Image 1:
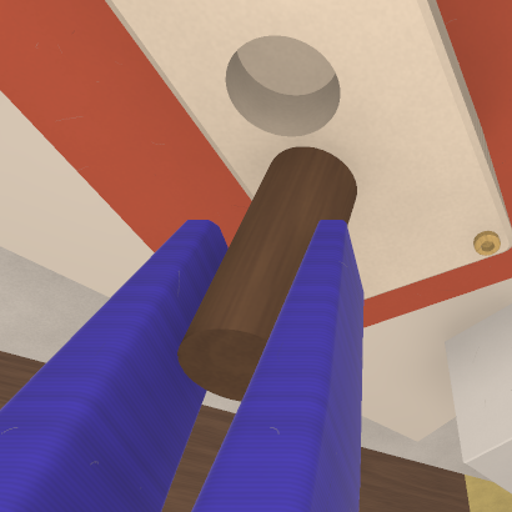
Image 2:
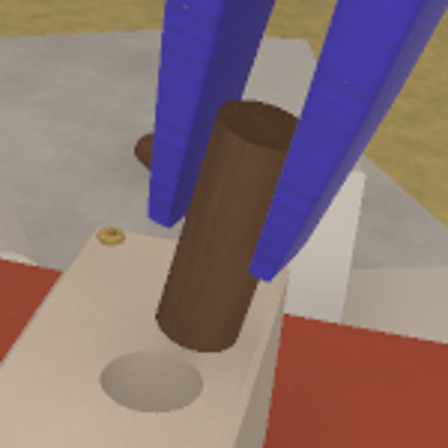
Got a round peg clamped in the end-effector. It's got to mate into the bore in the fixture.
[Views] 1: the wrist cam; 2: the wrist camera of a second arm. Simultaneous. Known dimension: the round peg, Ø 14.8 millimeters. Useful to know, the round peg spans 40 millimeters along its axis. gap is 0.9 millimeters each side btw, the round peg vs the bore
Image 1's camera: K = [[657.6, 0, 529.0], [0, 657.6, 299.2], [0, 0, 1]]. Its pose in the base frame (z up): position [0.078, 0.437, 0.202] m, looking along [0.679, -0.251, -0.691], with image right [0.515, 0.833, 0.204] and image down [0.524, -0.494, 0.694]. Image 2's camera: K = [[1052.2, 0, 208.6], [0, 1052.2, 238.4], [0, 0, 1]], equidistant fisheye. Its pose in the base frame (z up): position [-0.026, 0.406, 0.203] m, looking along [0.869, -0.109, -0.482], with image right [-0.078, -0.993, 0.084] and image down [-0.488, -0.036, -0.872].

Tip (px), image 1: (313,184)
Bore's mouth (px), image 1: (284,88)
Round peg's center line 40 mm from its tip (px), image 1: (240,365)
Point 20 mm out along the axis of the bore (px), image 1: (276,159)
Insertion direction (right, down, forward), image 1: [-0.20, -0.69, 0.69]
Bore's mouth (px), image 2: (151,380)
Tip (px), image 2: (197,323)
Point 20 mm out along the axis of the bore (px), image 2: (159,275)
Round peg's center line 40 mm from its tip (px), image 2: (264,126)
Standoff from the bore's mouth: 2 mm
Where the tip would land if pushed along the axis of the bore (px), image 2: (196,331)
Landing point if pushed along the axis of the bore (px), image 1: (313,178)

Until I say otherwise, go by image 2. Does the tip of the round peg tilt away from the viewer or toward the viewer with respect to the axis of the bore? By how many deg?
Away, 5°

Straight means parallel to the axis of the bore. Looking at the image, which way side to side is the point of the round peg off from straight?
Left

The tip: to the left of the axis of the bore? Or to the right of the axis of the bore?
Right

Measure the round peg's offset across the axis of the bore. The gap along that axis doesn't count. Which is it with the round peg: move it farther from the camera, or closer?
Move it closer to the camera, 15 mm.

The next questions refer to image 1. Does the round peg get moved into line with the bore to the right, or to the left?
left

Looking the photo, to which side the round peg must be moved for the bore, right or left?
Left
